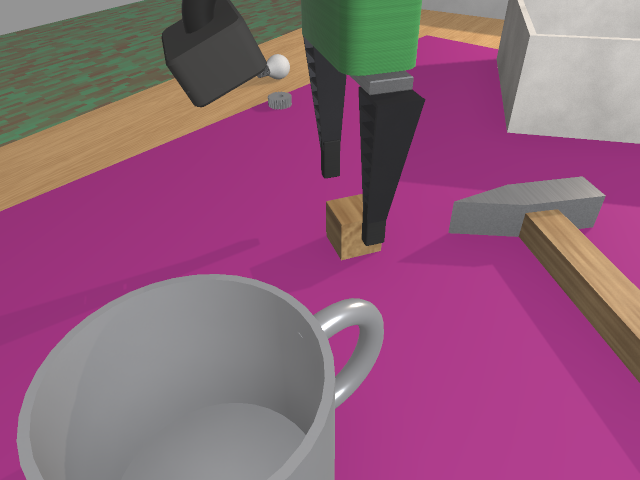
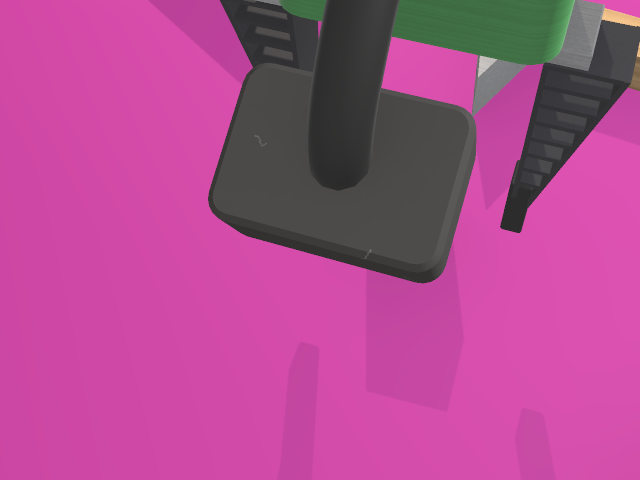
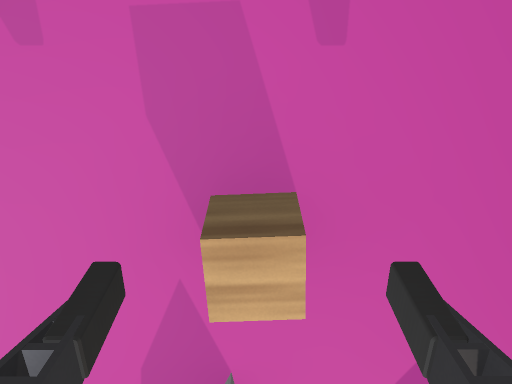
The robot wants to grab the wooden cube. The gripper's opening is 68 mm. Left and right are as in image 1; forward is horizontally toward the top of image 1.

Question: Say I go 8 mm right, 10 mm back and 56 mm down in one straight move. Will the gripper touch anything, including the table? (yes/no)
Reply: yes
